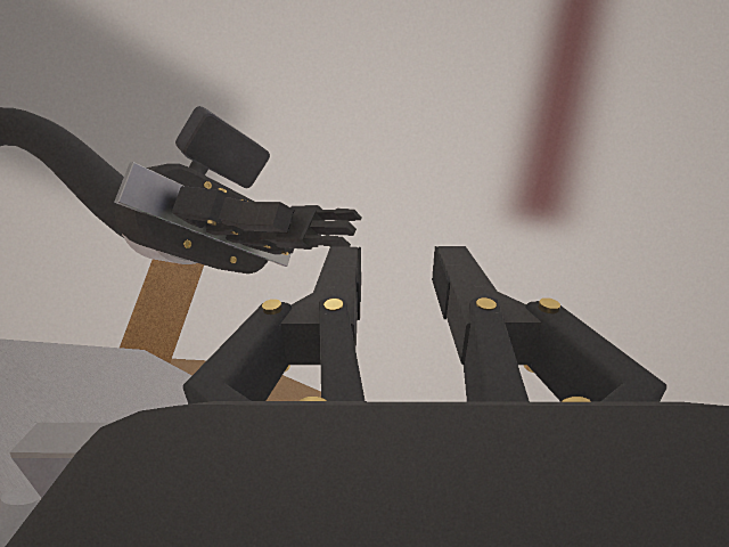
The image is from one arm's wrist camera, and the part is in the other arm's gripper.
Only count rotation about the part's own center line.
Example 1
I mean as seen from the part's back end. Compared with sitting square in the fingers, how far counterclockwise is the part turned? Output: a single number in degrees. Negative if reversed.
11.5
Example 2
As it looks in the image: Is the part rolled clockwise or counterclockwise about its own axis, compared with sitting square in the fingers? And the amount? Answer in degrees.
11.5° clockwise
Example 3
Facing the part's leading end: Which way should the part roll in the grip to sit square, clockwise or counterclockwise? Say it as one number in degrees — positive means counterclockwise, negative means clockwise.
11.5
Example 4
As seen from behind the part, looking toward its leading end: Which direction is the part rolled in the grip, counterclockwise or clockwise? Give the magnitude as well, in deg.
11.5° counterclockwise
